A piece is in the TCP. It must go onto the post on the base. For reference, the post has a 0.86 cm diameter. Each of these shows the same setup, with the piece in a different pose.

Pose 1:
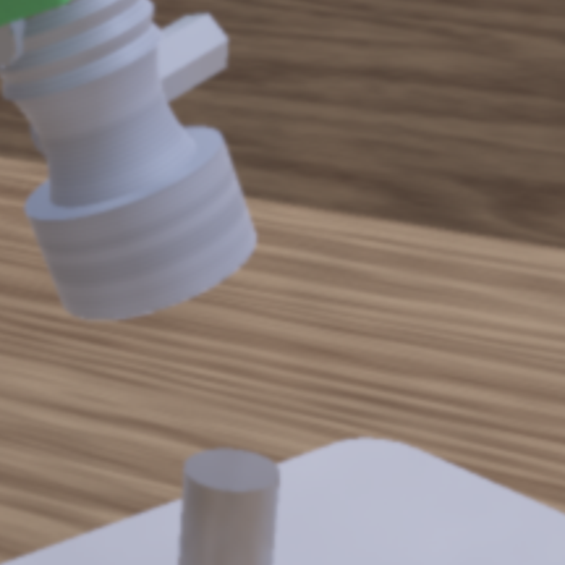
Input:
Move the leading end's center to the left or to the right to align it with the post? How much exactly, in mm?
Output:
8 mm right

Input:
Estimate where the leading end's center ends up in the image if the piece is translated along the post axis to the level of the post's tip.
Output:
(152, 416)

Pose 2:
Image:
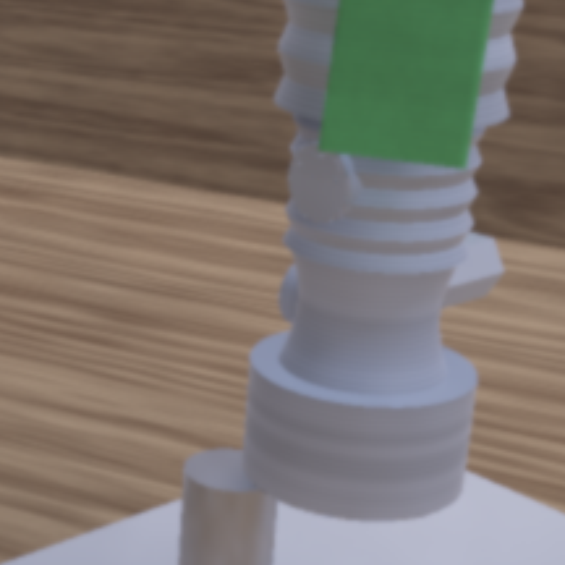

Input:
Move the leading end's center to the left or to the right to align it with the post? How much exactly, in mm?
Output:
10 mm left

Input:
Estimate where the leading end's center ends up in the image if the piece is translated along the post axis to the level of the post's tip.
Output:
(349, 485)

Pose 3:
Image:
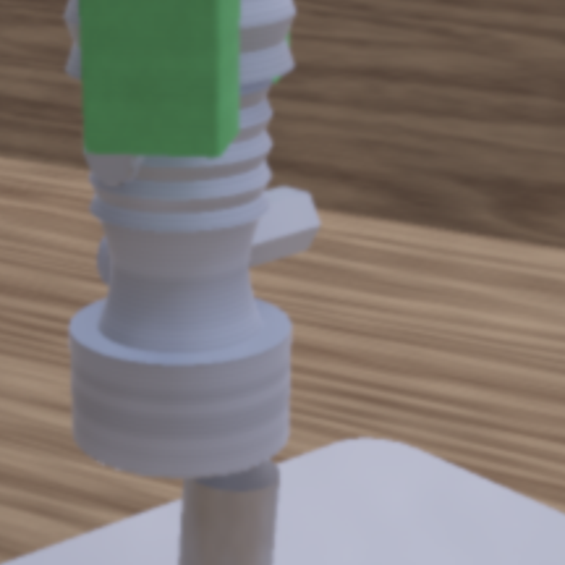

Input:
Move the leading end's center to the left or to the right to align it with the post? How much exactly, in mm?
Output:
5 mm right

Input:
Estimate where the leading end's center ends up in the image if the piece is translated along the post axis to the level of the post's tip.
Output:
(177, 470)

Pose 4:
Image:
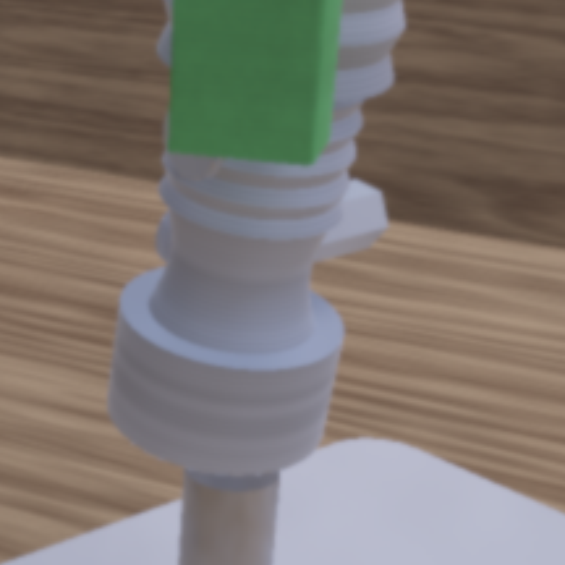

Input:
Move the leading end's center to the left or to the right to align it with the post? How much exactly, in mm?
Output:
2 mm right

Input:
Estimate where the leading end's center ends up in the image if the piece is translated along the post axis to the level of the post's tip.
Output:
(209, 472)

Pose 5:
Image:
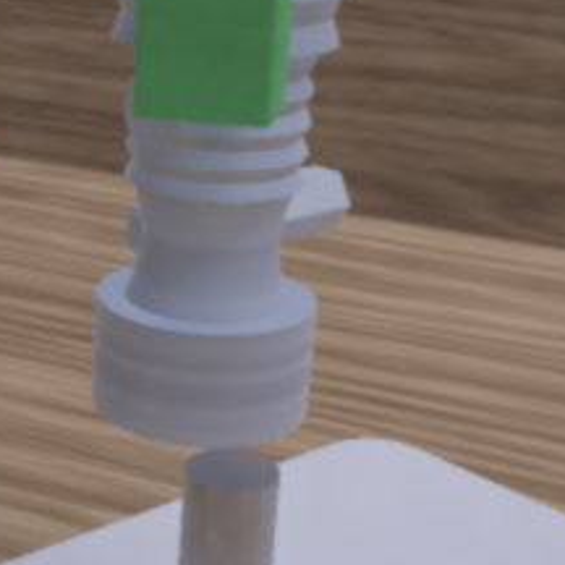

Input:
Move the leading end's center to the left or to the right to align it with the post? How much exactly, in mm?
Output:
3 mm right

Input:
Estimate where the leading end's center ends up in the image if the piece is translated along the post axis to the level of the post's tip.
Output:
(194, 463)

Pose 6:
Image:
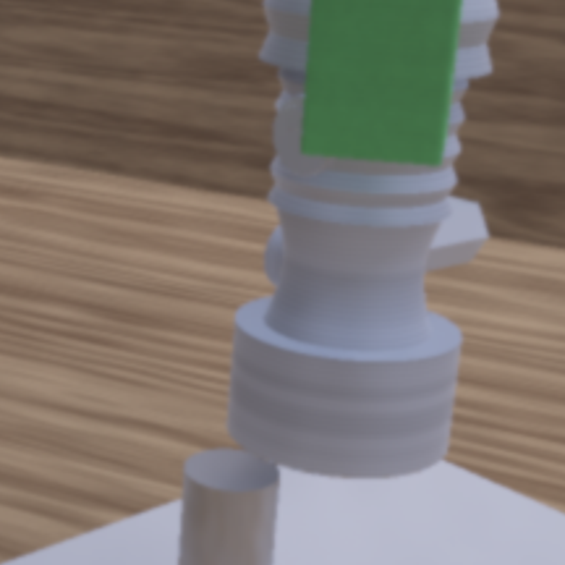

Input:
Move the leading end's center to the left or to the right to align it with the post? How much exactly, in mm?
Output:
9 mm left

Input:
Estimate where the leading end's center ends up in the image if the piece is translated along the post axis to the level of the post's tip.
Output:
(331, 480)

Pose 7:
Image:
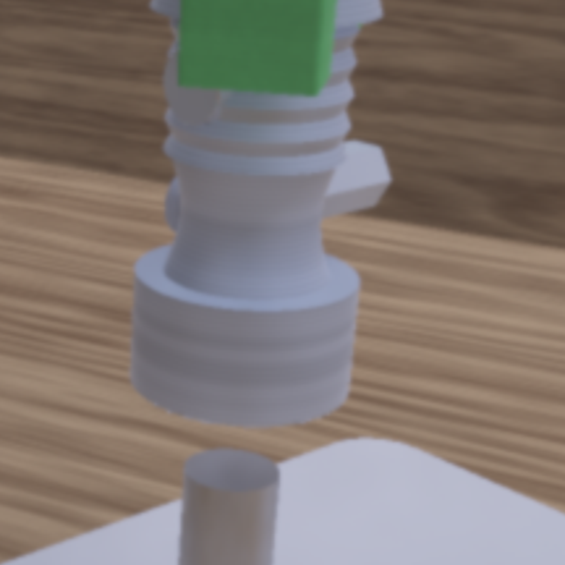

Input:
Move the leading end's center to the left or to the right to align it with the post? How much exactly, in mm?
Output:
0 mm

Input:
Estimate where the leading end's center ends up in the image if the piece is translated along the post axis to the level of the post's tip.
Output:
(231, 469)

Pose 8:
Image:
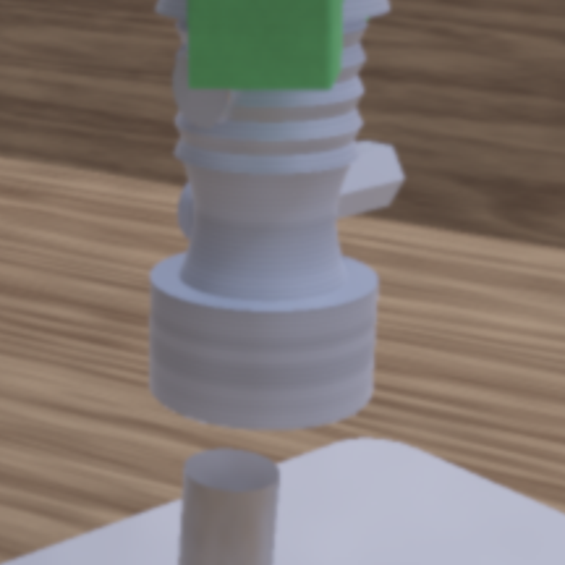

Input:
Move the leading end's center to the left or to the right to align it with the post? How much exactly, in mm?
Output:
2 mm left

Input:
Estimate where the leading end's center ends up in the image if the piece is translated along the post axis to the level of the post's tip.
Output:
(252, 477)
